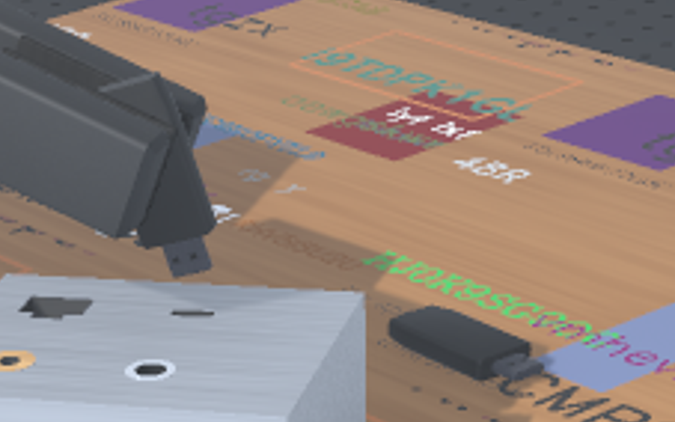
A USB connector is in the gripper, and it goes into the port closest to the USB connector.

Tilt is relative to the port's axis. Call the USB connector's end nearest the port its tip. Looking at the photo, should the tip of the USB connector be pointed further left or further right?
It should be pointed further left.

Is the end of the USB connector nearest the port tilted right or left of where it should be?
right

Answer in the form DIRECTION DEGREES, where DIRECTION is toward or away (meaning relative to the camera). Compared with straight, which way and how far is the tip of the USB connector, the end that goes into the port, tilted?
toward 5

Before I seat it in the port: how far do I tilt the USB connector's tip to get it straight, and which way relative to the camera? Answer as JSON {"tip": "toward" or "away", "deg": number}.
{"tip": "away", "deg": 5}

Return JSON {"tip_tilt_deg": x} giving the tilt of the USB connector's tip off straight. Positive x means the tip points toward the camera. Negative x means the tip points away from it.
{"tip_tilt_deg": 5}
